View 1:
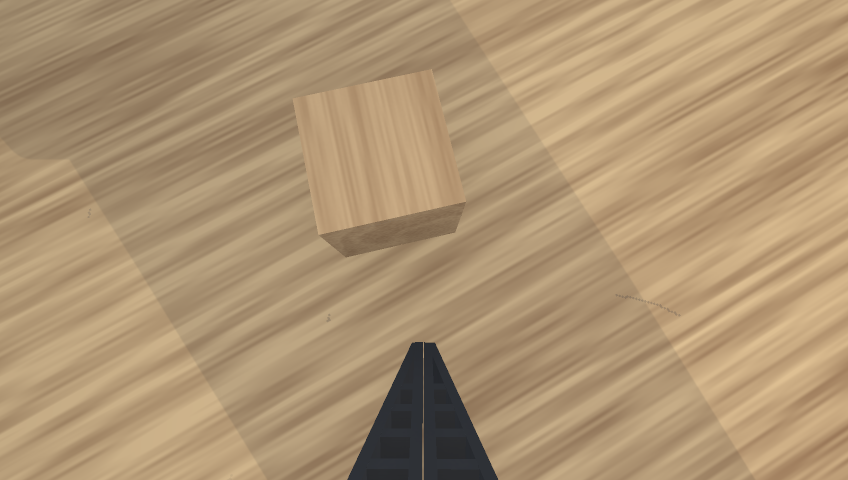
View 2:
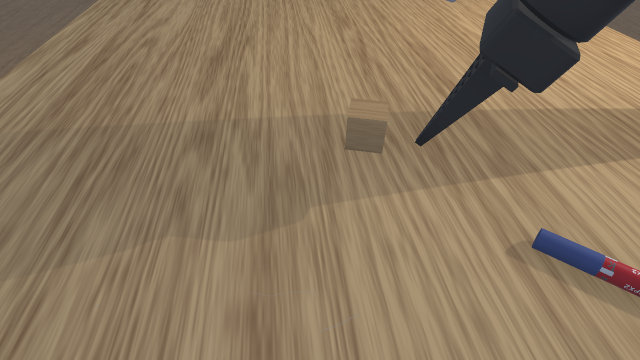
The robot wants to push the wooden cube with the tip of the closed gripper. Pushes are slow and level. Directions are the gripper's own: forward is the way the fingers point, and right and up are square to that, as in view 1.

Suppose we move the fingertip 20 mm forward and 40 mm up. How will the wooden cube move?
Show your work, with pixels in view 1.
The push goes from (423, 352) to (423, 210).
In view 1, it goes mostly up.
The center of mass is at (384, 173). Projected to the push's height, it's at (387, 187).
The push's line passes right of the center of mass.
Pushing up, right of the center of mass, turns it counterclockwise.
Answer: It slides, and turns counterclockwise by about 15° (seen from above).

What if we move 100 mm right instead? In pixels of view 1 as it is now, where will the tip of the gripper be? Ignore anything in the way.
(754, 354)
